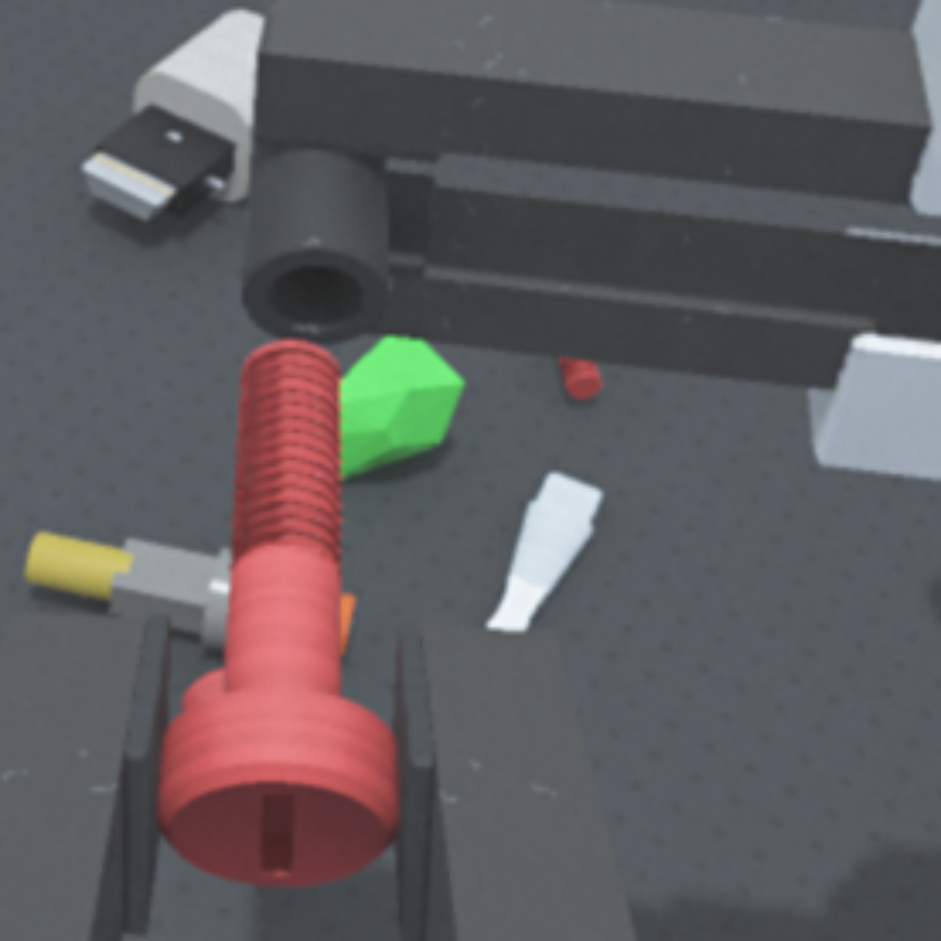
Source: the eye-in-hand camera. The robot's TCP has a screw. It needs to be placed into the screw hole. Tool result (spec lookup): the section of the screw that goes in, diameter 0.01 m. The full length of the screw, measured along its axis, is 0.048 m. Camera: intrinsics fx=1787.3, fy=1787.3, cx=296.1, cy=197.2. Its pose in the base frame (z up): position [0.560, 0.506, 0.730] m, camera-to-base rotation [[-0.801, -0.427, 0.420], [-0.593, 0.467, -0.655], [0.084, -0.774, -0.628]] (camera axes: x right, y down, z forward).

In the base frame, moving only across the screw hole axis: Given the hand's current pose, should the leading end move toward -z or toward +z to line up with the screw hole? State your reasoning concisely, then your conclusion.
Move to the right ≈ 2.3 mm, along [-0.81, -0.58, 0.07]
Move further from the camera ≈ 7.1 mm, along [-0.01, -0.10, -0.99]
z: 2.3 × 0.07 + 7.1 × -0.99 = -6.9 mm
Answer: -z

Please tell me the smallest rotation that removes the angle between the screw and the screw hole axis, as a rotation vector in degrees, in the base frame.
[0, 0, 0]

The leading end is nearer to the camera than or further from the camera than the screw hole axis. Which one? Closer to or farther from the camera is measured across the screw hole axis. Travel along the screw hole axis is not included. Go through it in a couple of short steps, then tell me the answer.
Leading end at x=291, y=372, screw hole at x=315, y=299
Gap along the axis ≈ 16.6 mm
Pushed straight in, it lands at x=295, y=251
Its miss has a component of 47.0 px nearer to the camera
Scale that way ≈ 6.64 px/mm
Offset = 47.0 / 6.64 = 7.1 mm
Answer: nearer

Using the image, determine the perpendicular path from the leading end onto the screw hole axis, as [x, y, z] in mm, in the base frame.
[-1.9, -2.0, -6.9]

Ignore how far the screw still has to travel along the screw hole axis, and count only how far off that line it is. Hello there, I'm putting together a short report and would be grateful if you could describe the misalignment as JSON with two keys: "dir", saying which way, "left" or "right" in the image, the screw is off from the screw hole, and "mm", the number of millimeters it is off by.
{"dir": "left", "mm": 2.3}

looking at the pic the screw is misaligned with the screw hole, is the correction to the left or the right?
to the right
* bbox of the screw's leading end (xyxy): [242, 339, 340, 404]
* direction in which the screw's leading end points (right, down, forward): [0.02, -0.69, 0.73]
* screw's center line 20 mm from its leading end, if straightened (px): x=286, y=543
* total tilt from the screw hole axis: 0°
